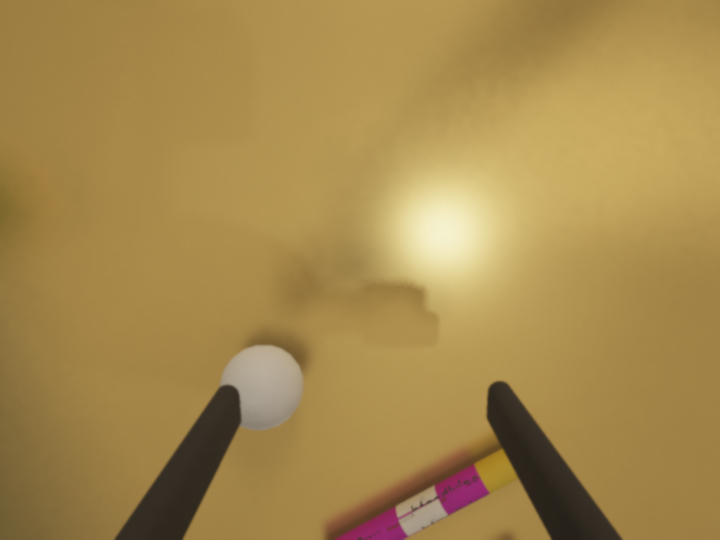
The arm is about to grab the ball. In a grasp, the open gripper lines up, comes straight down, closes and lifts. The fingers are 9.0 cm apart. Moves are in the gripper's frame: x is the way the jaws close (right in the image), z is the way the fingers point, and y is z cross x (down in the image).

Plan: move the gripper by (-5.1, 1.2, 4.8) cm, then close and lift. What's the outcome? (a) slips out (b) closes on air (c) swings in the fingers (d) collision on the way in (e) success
e

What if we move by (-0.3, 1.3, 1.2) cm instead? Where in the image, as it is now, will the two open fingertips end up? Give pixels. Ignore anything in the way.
(245, 419) and (467, 416)

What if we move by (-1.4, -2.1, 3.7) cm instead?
(230, 317) and (431, 314)

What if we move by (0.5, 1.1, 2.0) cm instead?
(269, 402) and (483, 399)

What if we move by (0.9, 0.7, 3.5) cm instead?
(283, 378) and (481, 376)

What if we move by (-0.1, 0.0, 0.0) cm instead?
(239, 404) and (482, 400)

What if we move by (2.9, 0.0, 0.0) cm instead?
(320, 403) and (563, 399)

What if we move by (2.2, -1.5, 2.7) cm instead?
(309, 337) and (520, 334)

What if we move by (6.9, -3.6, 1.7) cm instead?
(422, 296) and (652, 293)
